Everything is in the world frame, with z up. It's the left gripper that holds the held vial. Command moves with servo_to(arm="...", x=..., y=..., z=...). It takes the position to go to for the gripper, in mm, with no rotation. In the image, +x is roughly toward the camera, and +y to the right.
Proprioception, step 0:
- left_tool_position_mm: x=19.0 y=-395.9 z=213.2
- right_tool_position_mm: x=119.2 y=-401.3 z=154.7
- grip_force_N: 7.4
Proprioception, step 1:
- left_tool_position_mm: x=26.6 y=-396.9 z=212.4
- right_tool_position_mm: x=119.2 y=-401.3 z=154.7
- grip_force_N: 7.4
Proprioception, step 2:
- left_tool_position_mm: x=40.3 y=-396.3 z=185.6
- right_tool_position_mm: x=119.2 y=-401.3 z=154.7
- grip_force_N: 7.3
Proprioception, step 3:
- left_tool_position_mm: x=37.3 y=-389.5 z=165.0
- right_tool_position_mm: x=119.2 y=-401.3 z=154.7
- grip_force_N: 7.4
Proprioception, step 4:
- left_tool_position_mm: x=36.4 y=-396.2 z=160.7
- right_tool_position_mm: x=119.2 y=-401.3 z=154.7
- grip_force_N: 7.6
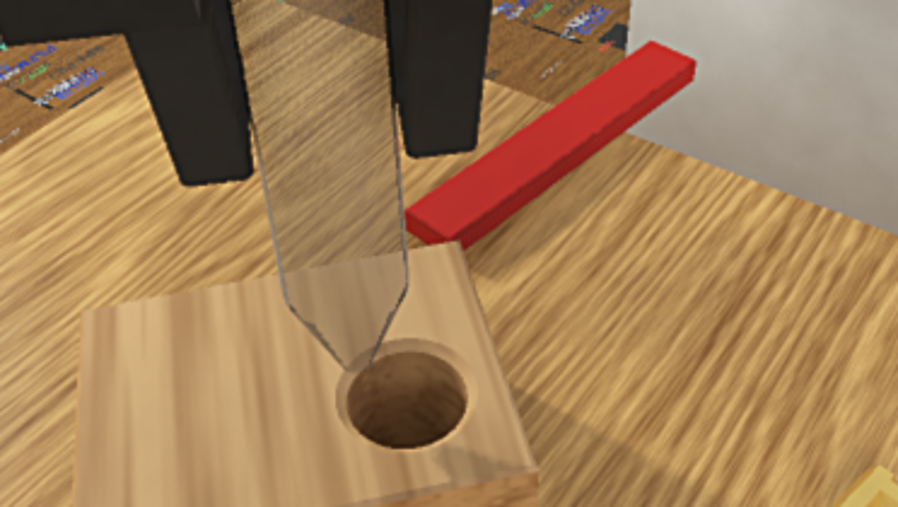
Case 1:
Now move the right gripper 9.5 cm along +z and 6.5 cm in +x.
servo_to(arm="right", x=184.2, y=-401.3, z=249.7)
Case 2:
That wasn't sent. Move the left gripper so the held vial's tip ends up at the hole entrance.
servo_to(arm="left", x=35.5, y=-387.3, z=149.0)
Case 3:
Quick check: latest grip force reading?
7.6 N
